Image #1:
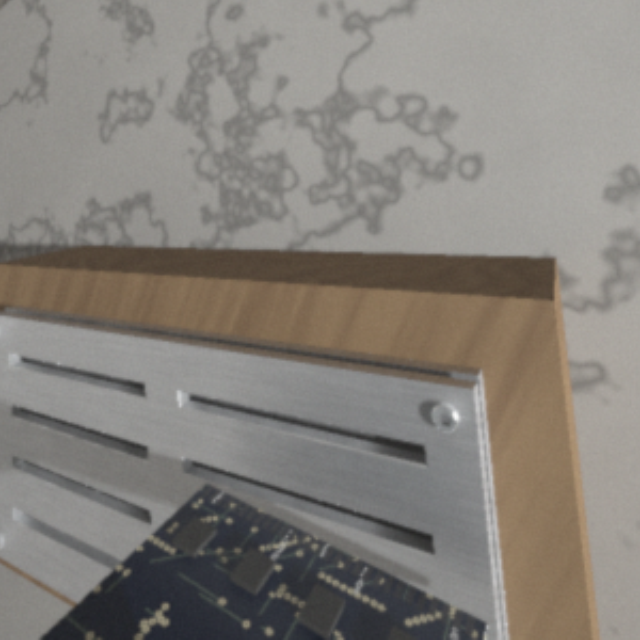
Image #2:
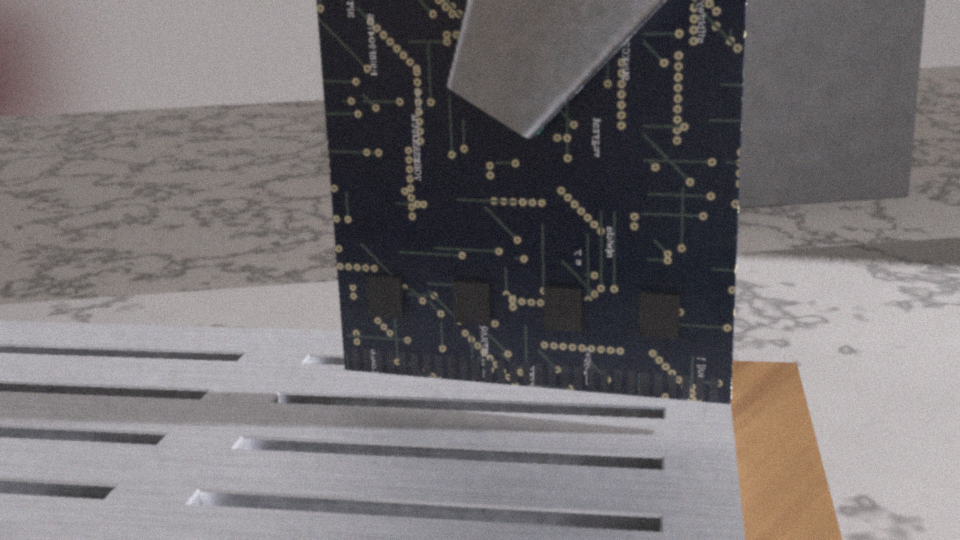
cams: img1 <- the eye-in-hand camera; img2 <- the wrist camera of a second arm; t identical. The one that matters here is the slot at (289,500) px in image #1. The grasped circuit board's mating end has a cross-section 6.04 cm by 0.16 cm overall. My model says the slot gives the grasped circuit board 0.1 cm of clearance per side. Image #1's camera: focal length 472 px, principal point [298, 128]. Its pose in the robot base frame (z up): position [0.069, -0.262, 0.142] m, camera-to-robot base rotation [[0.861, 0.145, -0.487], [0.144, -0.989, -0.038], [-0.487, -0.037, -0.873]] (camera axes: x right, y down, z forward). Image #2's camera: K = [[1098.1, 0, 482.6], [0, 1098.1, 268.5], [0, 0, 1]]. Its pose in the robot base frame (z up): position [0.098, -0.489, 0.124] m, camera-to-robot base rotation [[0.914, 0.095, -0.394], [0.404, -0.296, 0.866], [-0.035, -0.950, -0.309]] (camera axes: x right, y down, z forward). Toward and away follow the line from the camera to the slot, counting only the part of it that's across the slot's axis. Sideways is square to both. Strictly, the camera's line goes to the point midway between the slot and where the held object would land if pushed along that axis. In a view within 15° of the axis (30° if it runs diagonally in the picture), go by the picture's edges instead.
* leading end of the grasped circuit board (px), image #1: [325, 545]
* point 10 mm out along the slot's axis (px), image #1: [264, 532]
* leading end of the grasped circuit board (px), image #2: [529, 384]
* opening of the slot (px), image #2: [463, 404]
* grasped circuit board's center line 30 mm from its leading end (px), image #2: [524, 193]
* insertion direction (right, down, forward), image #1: [0.49, 0.04, 0.87]
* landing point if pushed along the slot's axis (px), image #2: [529, 414]

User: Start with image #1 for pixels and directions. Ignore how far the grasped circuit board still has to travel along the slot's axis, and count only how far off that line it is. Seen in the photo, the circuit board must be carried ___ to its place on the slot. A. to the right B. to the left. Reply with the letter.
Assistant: B
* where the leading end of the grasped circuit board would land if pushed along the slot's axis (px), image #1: [335, 527]
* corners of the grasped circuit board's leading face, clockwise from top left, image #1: [210, 484], [481, 618], [481, 628], [210, 491]

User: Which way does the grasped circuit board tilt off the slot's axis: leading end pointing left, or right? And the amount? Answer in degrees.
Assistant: 0 deg

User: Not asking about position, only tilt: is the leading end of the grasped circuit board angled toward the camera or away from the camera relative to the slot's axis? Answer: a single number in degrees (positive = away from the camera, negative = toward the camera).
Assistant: 0

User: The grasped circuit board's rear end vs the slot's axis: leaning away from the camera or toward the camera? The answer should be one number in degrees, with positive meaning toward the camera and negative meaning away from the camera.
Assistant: 0
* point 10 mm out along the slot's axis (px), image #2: [461, 345]

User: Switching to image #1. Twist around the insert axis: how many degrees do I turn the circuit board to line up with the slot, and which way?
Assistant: 7°, counterclockwise

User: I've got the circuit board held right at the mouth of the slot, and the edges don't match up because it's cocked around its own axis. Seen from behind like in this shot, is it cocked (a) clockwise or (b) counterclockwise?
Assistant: a
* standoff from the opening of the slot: 5 mm

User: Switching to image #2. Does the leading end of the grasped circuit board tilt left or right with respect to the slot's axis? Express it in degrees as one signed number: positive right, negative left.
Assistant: 0
